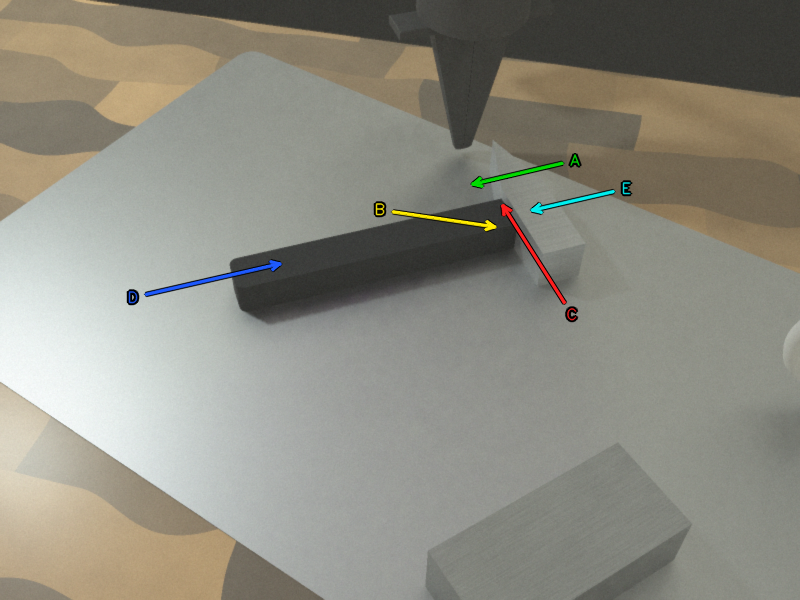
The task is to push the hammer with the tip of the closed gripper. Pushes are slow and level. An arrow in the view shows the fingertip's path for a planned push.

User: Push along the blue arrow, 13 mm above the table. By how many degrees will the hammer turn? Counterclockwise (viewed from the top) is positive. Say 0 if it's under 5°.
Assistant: 0
